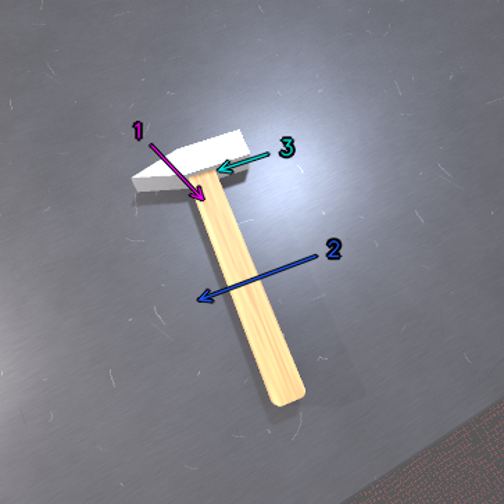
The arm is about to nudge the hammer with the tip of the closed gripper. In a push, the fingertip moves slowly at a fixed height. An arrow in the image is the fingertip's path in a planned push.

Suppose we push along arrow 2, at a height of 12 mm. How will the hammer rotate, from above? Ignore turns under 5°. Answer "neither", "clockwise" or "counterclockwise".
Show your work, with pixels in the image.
The push goes from (316, 256) to (199, 299).
In the image, it goes mostly left.
The center of mass is at (205, 174).
The push's line passes below the center of mass.
Pushing left, below the center of mass, turns it clockwise.
Answer: clockwise
